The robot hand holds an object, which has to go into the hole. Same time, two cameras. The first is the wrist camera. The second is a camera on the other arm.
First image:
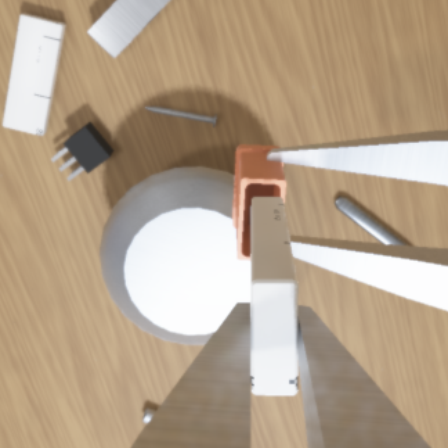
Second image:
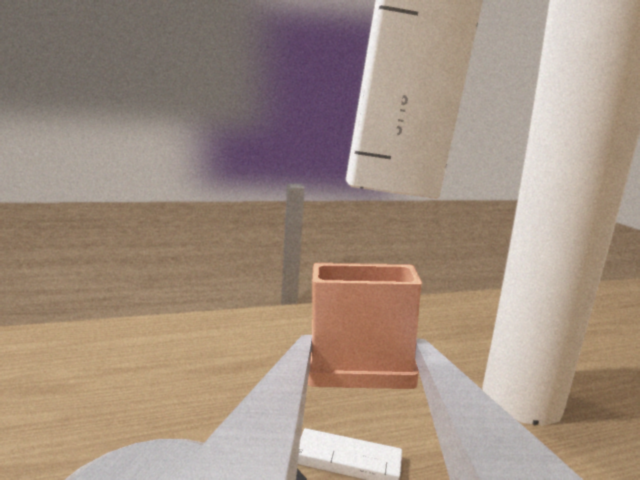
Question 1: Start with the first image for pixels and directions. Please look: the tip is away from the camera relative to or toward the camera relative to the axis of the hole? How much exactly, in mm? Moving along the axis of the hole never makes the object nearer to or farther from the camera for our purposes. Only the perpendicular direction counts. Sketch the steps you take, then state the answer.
The first image: tip at [267, 236], hole at [260, 221]
The second image: tip at [391, 190], hole at [365, 273]
Let g be the gap along the axis, d the offset away from the first image's camera, and s the offset to the right in the first image
s ≈ 1.7 mm
In the first image it looks 5.1 mm out along the axis: 0.41 g + 0.91 d - 0.01 s = 5.1
In the second image it looks 24.9 mm out along the axis: 0.93 g - 0.09 d - 0.35 s = 24.9
Solving: g = 26.8 mm, d = -6.4 mm
So: 6.4 mm toward
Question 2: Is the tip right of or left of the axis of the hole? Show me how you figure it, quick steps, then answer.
Tip at [267, 236], hole at [260, 221]
Gap along the axis ≈ 26.7 mm
Pushed straight in, it lands at [263, 204]
Its miss has a component of 4.8 px right
Scale that way ≈ 2.76 px/mm
Offset = 4.8 / 2.76 = 1.7 mm
So: Right
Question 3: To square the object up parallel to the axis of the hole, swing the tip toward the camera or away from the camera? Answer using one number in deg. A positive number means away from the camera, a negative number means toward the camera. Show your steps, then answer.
If it were straight, the object would be seen about 26° from end-on
It's seen about 18° from end-on
Its rear end leans 26 - 18 = 8° toward the camera, so its tip points away from the camera
So: -8
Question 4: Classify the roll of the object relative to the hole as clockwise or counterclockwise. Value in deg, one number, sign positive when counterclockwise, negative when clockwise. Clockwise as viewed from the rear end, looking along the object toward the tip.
+4
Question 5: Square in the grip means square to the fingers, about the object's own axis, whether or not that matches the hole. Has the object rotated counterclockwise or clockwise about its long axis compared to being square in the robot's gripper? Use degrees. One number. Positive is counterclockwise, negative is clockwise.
+4
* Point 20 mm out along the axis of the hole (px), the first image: [263, 245]
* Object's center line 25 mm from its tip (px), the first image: [269, 263]
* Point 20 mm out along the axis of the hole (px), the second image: [368, 211]
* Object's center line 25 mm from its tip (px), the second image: [408, 103]
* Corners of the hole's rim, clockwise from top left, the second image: [318, 265], [408, 266], [415, 282], [317, 280]
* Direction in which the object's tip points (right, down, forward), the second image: [-0.15, 0.95, 0.26]
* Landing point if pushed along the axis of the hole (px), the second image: [386, 274]
